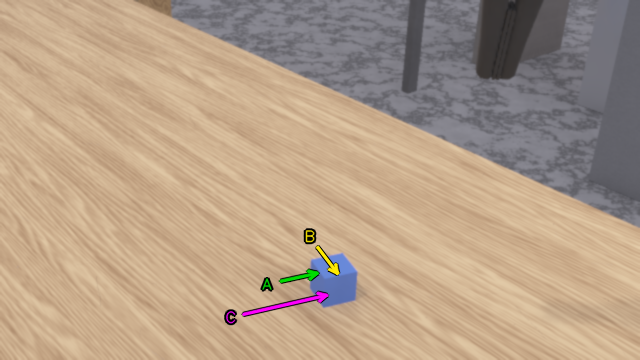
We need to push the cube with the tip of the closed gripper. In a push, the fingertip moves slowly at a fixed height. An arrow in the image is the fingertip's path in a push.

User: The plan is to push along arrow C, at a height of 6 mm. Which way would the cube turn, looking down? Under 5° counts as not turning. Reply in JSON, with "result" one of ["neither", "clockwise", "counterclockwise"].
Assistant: {"result": "counterclockwise"}
